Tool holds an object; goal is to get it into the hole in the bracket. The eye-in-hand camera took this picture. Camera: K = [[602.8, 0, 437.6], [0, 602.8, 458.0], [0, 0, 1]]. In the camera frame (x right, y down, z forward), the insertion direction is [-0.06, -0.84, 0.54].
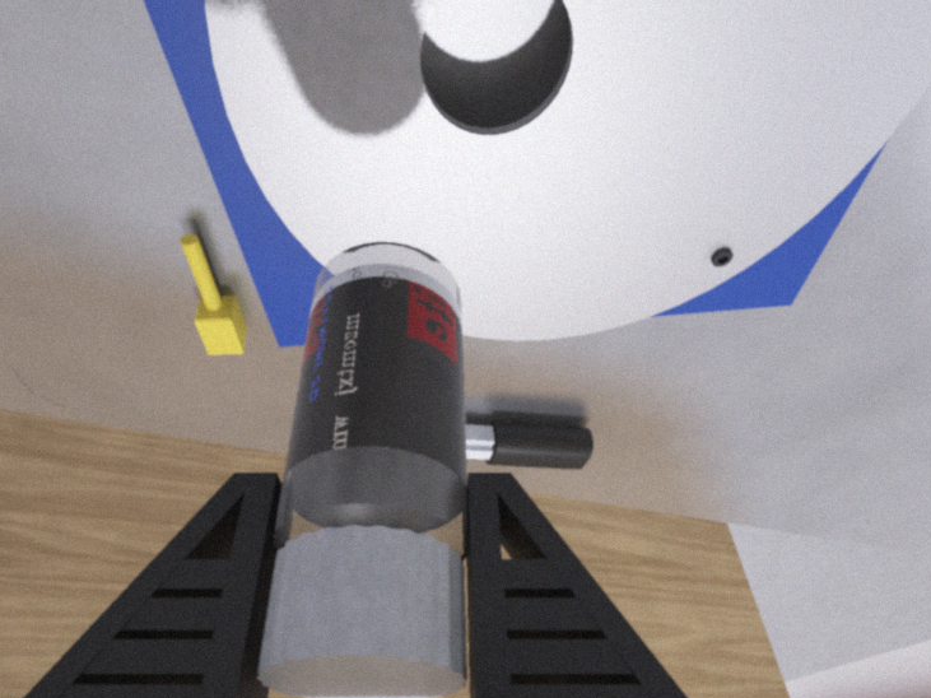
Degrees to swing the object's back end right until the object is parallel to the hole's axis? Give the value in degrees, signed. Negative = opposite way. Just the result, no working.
4
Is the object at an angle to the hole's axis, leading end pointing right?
Yes
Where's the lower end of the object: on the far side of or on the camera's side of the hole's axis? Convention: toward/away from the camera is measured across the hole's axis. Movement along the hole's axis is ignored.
Far side
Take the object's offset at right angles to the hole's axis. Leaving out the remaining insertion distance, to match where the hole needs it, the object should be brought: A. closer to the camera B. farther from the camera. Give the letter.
A
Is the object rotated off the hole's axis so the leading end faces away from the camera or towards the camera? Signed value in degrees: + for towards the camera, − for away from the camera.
-1
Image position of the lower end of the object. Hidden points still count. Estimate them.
(389, 293)
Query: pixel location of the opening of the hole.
(496, 59)
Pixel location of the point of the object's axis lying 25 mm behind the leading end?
(380, 432)
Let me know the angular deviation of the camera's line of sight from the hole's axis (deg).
25
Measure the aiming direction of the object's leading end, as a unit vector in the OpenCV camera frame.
[0.00, -0.84, 0.55]
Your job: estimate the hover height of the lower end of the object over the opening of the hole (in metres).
0.0348
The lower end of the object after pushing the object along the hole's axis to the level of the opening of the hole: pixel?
(385, 159)
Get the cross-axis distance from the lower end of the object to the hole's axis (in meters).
0.0243
